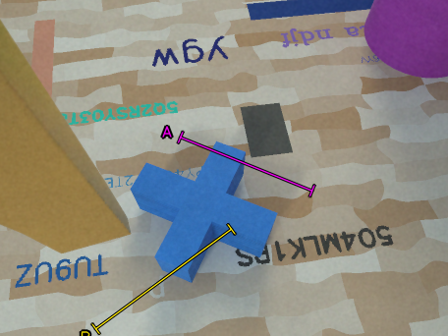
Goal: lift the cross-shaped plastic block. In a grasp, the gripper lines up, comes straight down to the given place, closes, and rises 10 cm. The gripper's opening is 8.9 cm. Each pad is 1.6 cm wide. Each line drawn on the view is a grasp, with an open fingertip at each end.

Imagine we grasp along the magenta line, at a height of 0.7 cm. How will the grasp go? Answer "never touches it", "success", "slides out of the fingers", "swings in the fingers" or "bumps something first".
success
